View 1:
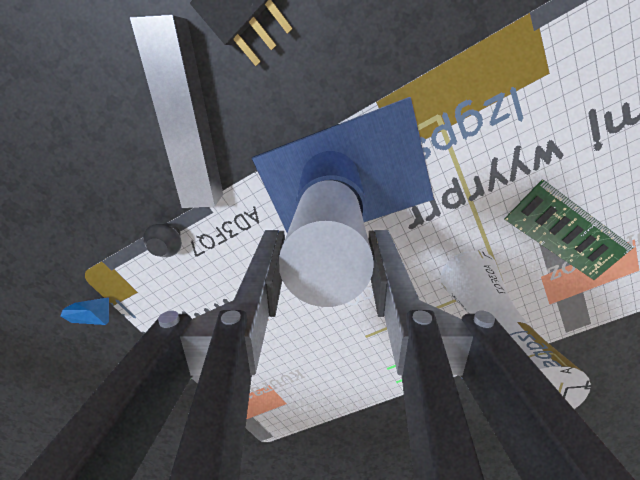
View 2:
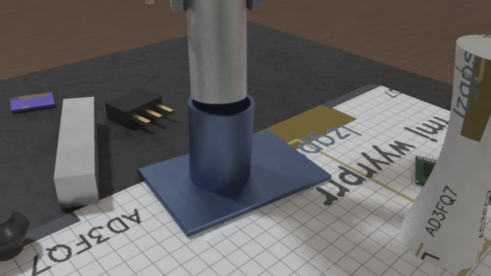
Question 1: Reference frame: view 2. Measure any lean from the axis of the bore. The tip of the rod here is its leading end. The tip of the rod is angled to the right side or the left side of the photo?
It is angled to the right side.
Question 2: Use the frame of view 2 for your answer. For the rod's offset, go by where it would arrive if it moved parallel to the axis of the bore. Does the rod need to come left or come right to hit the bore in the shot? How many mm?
Right, 1.4 mm
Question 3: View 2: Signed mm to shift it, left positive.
-1.4 mm
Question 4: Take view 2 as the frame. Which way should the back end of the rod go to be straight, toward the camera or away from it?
Toward the camera, by 7°.
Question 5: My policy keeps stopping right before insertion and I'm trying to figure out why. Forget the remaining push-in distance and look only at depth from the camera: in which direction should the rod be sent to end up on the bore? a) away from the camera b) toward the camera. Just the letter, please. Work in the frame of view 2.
b
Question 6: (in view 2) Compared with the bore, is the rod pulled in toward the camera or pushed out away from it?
Pushed out
